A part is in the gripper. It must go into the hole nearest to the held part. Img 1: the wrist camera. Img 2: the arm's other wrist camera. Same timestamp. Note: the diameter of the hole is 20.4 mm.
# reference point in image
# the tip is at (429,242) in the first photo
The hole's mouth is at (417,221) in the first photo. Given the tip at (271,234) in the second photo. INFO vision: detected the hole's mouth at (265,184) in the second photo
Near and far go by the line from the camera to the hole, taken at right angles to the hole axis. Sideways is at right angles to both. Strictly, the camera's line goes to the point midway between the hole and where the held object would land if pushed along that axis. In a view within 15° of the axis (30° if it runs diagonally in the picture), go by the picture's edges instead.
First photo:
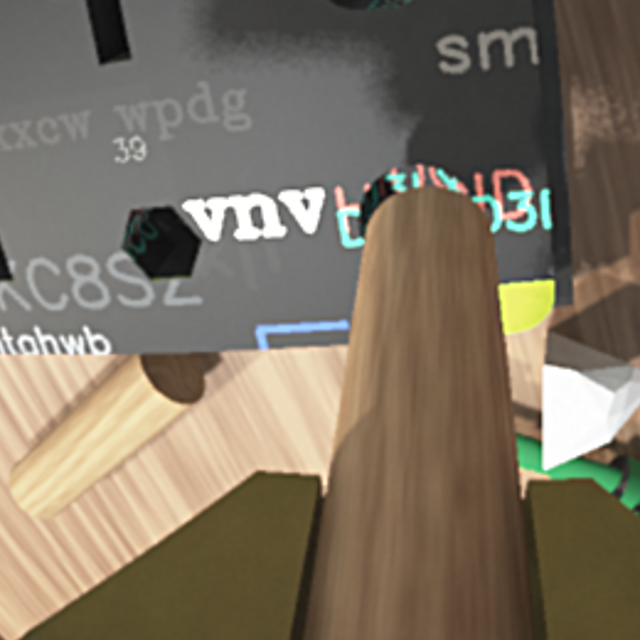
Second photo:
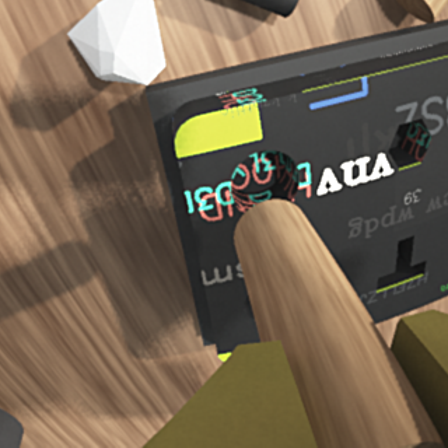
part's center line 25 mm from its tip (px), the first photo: (427,353)
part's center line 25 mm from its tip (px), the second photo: (296,291)
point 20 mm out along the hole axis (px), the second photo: (285,221)
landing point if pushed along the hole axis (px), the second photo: (255,200)
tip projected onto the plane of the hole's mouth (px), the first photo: (434,196)

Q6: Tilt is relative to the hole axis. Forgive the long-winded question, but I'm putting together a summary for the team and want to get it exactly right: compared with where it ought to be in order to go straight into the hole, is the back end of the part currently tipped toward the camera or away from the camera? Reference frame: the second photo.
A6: Toward

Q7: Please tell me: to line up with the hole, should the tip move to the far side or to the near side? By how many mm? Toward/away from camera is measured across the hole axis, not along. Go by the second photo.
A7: 3.2 mm to the near side
